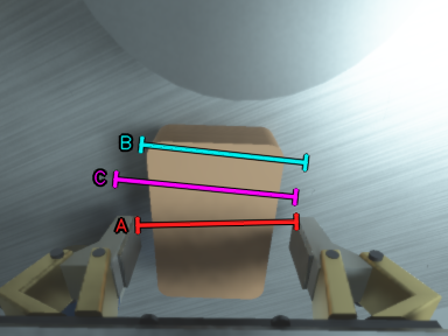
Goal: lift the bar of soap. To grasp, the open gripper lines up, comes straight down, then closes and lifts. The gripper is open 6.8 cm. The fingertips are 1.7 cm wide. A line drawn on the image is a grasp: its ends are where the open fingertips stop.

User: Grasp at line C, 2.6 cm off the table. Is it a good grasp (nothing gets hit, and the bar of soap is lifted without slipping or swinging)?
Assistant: No
